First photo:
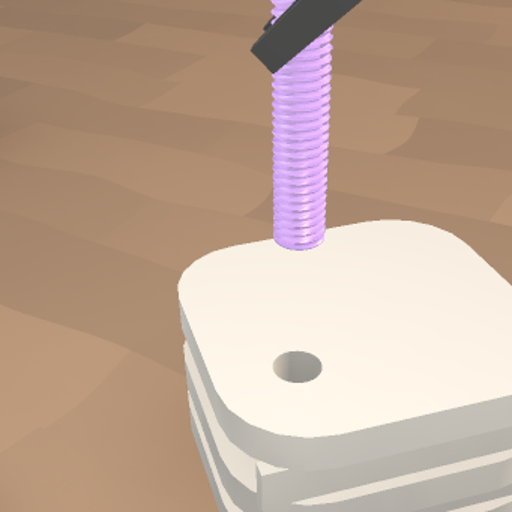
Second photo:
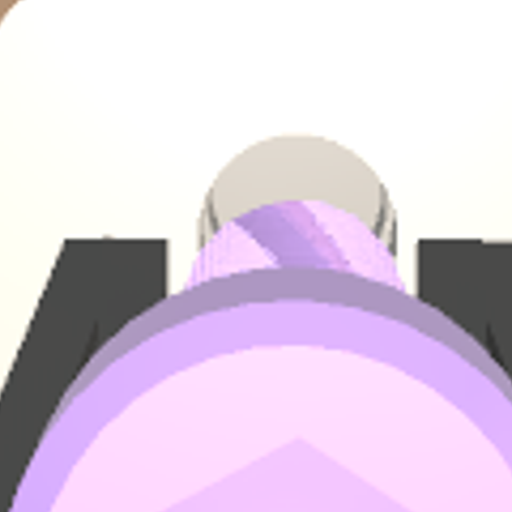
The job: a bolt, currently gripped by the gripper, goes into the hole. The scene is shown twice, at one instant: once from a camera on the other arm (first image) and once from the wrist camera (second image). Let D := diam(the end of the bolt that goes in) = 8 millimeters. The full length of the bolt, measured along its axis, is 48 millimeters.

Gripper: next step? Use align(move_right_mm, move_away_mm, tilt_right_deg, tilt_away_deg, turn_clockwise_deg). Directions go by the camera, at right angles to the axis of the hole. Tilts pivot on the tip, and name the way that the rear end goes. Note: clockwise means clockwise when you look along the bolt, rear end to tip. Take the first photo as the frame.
align(0.0, 0.1, 0, 0, 0)
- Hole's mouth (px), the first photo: [297, 366]
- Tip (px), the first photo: [298, 238]
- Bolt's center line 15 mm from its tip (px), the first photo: [300, 145]
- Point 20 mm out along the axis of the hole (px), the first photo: [298, 268]
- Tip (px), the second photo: [295, 314]
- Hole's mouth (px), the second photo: [297, 236]
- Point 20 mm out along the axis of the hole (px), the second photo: [298, 295]
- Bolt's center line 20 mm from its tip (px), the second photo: [294, 406]
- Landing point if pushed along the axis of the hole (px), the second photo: [294, 236]
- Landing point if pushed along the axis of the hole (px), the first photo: [297, 366]
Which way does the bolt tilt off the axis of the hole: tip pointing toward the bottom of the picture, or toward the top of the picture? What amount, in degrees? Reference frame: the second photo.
0 degrees
